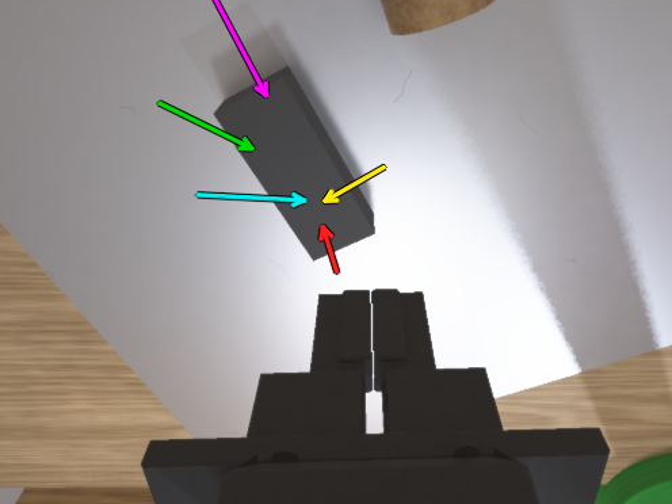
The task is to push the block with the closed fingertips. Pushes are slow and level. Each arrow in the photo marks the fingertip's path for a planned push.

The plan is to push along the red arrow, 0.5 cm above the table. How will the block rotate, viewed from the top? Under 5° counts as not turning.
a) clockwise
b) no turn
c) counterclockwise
b
